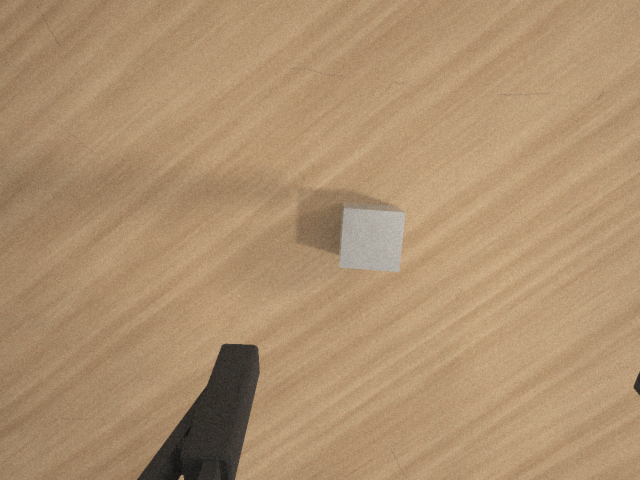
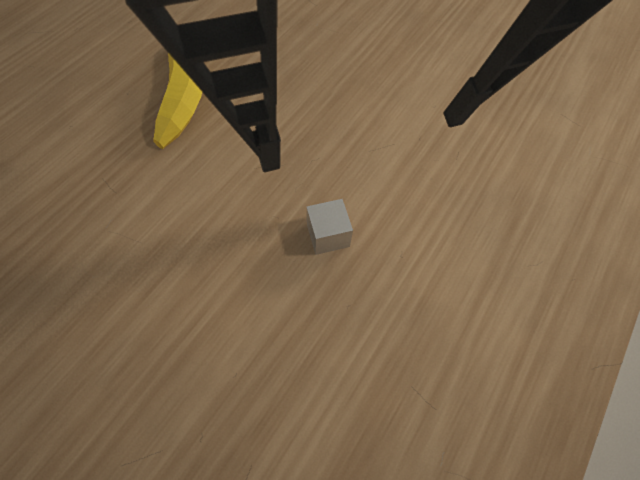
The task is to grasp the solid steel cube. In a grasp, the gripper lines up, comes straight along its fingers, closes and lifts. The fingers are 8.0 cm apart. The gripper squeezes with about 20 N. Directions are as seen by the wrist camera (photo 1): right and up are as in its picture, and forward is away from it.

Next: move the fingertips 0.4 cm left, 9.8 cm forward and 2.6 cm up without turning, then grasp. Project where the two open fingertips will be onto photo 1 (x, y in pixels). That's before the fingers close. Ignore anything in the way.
(281, 239) and (465, 244)

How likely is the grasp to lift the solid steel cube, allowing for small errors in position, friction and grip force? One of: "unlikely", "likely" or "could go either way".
likely

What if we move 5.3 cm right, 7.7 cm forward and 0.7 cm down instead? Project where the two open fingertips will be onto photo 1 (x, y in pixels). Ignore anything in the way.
(421, 324) and (630, 331)
